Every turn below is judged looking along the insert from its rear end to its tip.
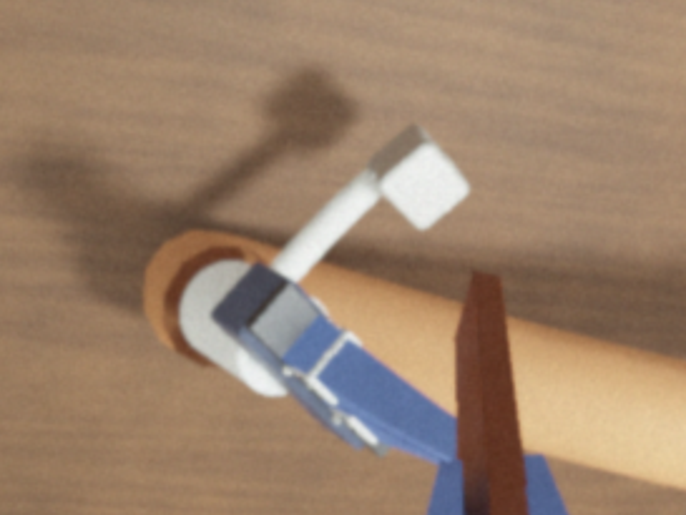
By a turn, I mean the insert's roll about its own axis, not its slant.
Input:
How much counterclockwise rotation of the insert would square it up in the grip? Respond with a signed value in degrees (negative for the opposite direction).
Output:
19
